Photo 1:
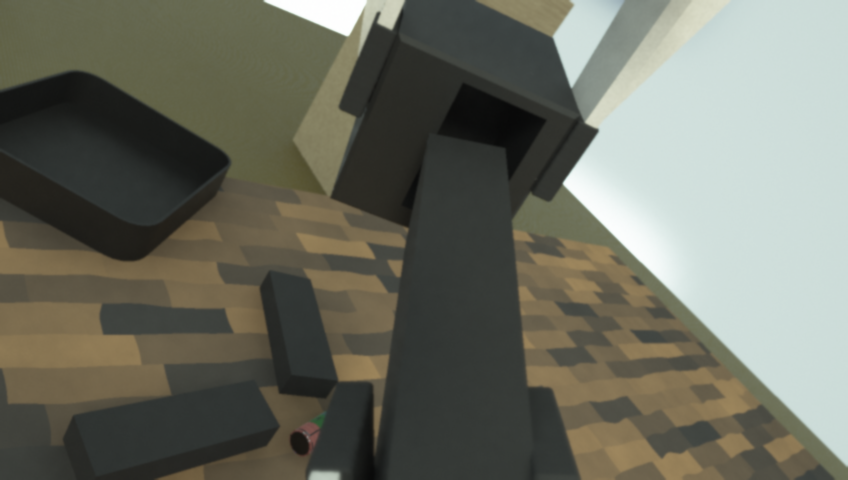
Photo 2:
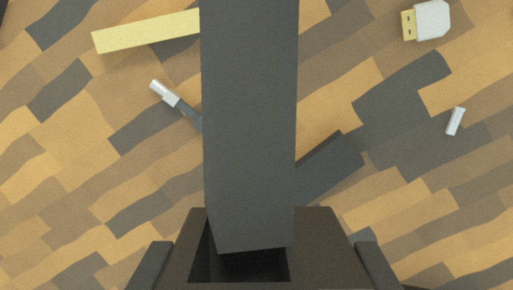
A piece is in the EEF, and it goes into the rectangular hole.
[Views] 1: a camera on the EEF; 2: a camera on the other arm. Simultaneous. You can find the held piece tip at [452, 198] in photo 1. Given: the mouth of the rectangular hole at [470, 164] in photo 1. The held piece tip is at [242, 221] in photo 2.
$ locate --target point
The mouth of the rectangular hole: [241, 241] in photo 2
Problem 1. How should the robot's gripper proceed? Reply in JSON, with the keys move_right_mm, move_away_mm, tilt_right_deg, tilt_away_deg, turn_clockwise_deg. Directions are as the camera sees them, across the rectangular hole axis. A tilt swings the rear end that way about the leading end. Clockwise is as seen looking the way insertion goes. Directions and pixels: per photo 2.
{"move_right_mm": -0.4, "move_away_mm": -11.7, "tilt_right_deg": -1, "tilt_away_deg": 0, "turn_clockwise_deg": 13}

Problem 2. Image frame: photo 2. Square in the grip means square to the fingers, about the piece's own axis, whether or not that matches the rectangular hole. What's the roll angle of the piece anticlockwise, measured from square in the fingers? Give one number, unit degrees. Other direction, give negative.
-11

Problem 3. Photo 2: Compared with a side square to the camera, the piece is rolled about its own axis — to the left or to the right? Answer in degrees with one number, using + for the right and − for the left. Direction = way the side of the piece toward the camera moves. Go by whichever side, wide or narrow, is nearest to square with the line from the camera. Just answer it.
11
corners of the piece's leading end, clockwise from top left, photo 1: [429, 132], [505, 148], [472, 256], [405, 243]
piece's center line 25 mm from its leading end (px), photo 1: [449, 251]
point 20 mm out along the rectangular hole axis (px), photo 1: [470, 204]
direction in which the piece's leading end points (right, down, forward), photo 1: [0.06, -0.59, 0.80]
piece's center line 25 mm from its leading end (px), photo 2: [242, 146]
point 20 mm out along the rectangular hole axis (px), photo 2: [240, 175]
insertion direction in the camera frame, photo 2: [0.01, 0.98, 0.21]
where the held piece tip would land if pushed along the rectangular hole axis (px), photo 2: [242, 224]
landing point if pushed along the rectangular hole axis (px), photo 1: [452, 196]

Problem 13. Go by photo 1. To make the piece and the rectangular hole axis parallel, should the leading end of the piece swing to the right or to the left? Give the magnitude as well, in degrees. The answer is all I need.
1° left

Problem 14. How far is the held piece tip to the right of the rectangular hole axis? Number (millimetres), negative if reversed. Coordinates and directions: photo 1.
-5

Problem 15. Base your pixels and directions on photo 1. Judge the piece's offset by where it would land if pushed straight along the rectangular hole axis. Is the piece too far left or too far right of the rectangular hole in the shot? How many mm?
Left, 5 mm

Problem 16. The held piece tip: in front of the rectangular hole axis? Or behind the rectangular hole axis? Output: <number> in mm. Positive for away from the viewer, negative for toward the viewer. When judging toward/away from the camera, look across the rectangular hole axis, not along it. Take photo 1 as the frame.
11
